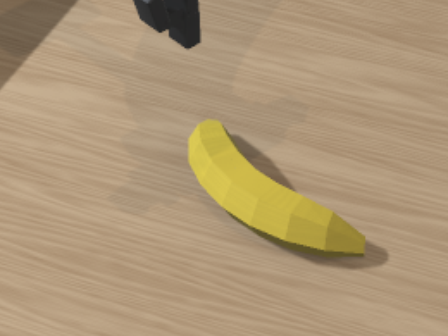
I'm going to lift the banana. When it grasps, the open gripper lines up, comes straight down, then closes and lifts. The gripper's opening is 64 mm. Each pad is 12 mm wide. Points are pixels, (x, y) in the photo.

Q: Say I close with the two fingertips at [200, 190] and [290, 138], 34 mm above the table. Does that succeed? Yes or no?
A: No
